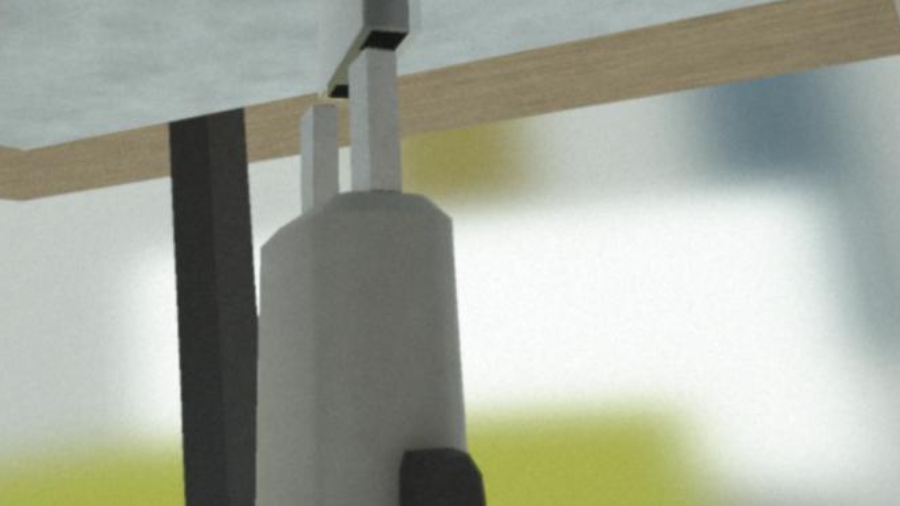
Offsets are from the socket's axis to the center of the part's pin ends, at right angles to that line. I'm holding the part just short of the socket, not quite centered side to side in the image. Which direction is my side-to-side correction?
Rightward.
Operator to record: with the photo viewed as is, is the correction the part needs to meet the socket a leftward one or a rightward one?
Rightward
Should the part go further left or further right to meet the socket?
right
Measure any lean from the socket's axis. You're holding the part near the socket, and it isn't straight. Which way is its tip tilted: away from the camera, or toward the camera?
away
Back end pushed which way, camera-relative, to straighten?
Away from the camera.
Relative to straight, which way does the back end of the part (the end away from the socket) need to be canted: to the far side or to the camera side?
Far side
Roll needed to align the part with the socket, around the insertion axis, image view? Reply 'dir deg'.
ccw 8
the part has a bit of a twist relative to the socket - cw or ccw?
cw
